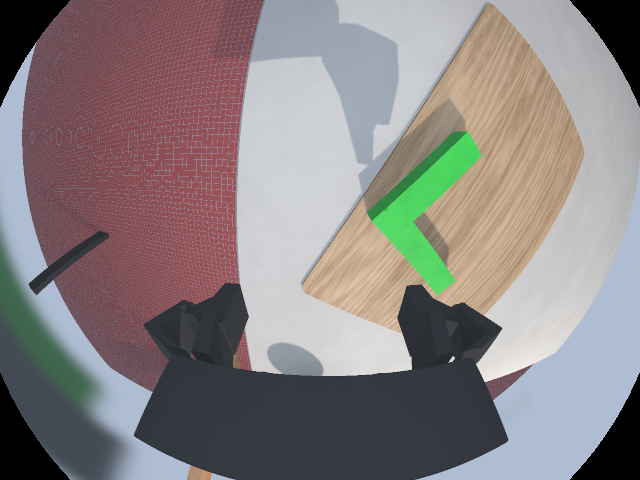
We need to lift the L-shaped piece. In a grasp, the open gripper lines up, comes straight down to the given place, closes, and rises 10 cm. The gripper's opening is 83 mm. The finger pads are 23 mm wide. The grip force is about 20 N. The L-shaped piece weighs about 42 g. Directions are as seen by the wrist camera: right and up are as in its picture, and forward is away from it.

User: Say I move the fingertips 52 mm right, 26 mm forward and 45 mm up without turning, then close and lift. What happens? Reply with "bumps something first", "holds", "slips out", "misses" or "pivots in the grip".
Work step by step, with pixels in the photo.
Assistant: Open fingertips: (339, 220) and (454, 223)
Their height above the table: 9 mm
Way in: clear.
The fingers overlap it by 7 mm from their tips.
Width at the pads: 41 mm
Once gripped, the pads press on it about 20° from head-on.
Weight: about 42 g
Center of mass: (426, 218), 21 mm horizontally from the middle of where it's gripped
The pads can hold that.
Answer: holds
